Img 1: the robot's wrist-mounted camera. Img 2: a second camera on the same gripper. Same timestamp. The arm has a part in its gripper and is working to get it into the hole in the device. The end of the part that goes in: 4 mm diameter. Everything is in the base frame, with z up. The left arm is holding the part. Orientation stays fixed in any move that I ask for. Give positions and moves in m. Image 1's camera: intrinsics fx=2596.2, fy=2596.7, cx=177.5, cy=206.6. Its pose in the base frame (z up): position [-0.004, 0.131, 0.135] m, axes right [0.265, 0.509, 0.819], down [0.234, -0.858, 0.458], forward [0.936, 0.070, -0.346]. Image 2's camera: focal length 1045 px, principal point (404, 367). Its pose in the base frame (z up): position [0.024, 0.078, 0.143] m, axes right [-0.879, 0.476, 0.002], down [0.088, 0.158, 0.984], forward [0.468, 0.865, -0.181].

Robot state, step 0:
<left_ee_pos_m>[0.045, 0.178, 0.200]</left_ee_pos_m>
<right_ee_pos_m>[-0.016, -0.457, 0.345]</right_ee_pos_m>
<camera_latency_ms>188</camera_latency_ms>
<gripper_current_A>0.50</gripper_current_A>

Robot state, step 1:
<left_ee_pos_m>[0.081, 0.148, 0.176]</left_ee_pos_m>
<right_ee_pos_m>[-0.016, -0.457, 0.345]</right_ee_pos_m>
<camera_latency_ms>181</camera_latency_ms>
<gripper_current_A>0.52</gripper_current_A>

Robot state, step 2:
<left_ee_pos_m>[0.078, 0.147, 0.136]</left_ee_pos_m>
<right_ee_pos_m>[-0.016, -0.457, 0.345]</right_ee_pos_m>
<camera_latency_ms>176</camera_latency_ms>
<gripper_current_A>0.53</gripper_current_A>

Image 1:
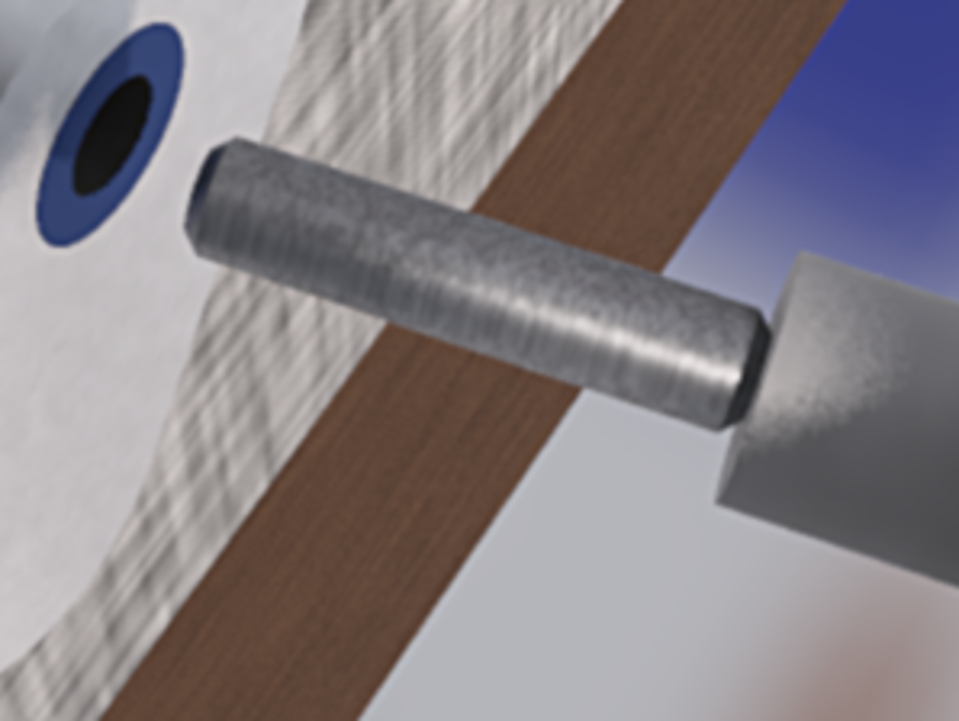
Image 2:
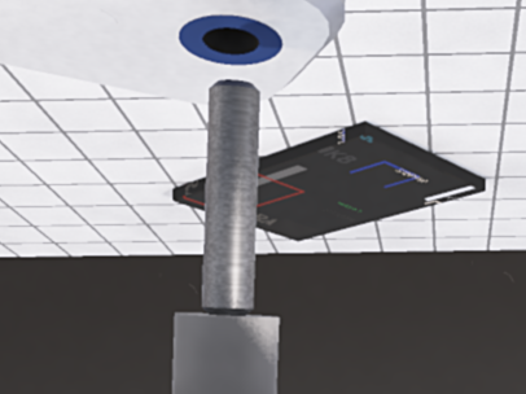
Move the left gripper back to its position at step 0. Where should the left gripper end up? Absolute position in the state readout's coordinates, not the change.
[0.045, 0.178, 0.200]
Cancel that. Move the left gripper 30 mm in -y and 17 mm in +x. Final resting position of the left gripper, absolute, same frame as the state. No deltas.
[0.095, 0.117, 0.136]
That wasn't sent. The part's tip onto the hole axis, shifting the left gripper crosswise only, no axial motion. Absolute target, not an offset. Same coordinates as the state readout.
[0.079, 0.147, 0.136]
